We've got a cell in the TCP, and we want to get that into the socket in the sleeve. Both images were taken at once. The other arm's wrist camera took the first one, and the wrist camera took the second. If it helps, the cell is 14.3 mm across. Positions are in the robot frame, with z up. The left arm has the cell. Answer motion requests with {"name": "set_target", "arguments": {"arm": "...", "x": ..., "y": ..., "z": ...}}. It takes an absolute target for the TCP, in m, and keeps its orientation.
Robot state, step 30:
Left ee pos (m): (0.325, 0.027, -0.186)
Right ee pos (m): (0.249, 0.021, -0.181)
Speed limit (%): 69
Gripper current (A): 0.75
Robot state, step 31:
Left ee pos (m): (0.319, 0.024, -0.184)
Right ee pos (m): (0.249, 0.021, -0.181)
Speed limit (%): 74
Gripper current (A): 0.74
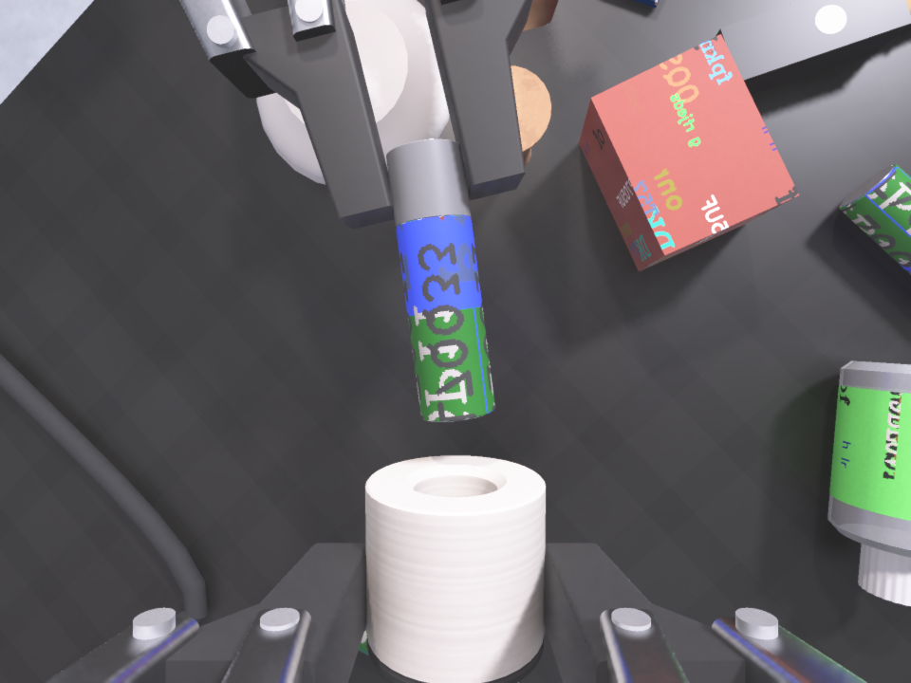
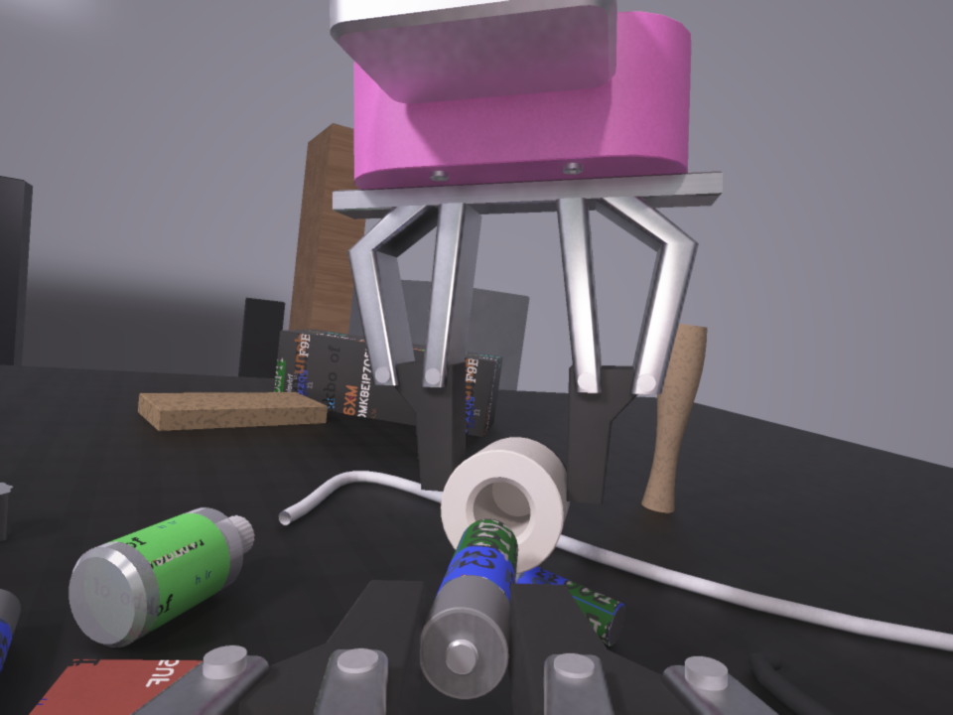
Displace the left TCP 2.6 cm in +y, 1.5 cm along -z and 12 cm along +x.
{"name": "set_target", "arguments": {"arm": "left", "x": 0.439, "y": 0.050, "z": -0.199}}
